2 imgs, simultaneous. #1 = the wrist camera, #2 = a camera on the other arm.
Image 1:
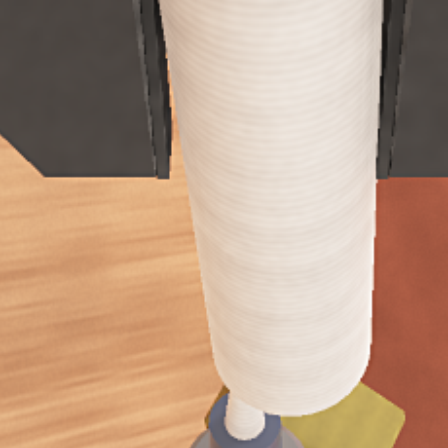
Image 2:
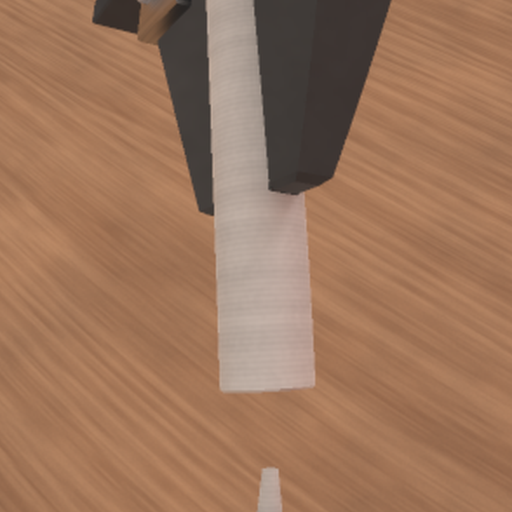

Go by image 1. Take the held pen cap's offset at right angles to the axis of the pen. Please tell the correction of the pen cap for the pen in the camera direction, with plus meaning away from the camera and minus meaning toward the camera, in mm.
+2.5 mm

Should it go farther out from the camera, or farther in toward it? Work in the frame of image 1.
Farther out from the camera, 2.5 mm.

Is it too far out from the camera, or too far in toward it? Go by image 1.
Too far in toward the camera, 2.5 mm.

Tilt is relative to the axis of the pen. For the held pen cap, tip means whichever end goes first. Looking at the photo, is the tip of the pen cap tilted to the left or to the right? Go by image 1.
To the right.

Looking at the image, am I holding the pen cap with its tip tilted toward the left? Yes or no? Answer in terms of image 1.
No

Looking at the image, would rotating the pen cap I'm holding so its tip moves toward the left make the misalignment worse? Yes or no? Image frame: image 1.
No

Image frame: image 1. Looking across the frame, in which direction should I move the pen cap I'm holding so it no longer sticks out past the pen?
To the left.

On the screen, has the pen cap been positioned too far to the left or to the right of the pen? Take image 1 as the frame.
It has been positioned too far to the right.
